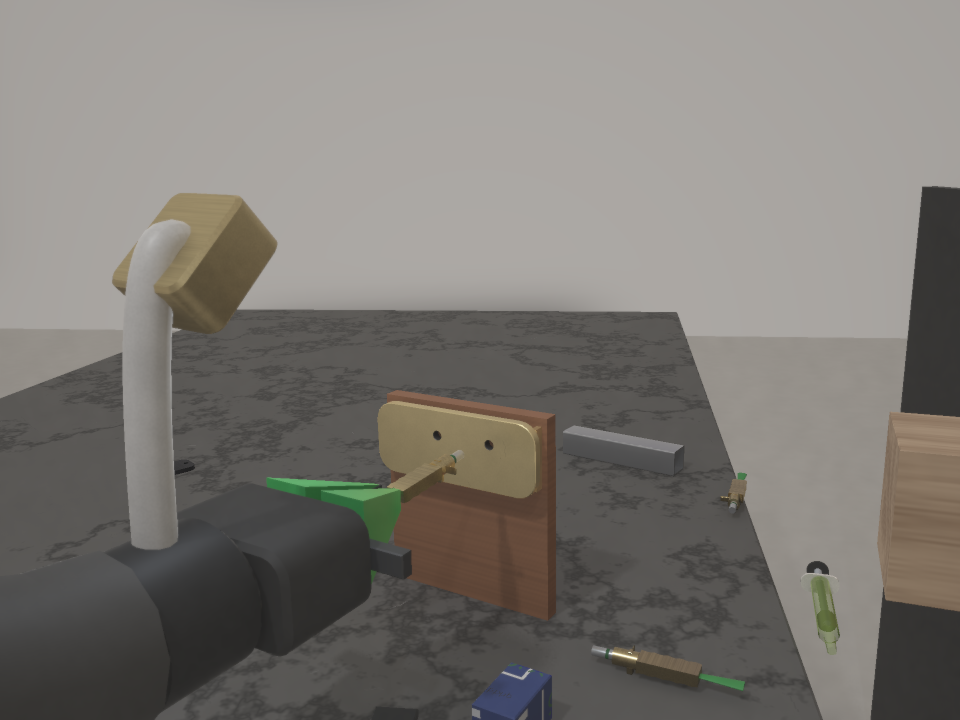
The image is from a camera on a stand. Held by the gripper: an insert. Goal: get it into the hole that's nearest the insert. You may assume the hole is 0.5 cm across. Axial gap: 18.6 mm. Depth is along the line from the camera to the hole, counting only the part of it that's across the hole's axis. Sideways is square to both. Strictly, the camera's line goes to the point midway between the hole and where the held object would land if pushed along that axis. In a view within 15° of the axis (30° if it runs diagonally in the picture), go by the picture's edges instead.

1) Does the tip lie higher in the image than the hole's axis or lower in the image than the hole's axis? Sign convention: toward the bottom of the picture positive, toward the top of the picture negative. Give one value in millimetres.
-2.9

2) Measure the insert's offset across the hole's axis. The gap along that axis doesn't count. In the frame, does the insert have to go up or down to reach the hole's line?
It has to go down in the frame.

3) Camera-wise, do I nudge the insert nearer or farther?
nearer

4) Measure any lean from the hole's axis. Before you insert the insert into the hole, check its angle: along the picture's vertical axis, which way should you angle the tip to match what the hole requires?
Down

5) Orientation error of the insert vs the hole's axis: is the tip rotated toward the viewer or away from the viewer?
Toward

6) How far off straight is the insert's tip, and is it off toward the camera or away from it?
4°, toward the camera
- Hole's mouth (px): (488, 445)
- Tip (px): (460, 454)
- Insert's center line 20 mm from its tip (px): (436, 469)
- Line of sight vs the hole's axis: 37°
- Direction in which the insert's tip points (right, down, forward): [0.55, -0.27, 0.79]
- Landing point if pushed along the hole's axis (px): (480, 443)
